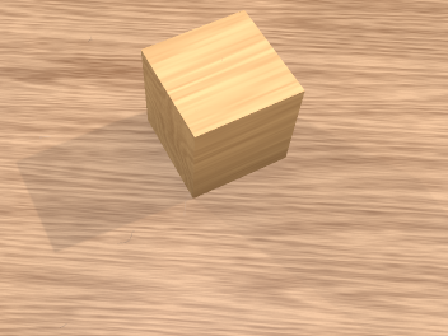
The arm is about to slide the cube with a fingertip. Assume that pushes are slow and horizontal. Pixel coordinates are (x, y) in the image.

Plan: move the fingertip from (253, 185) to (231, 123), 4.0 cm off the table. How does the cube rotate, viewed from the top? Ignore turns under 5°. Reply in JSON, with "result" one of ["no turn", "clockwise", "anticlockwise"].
{"result": "no turn"}
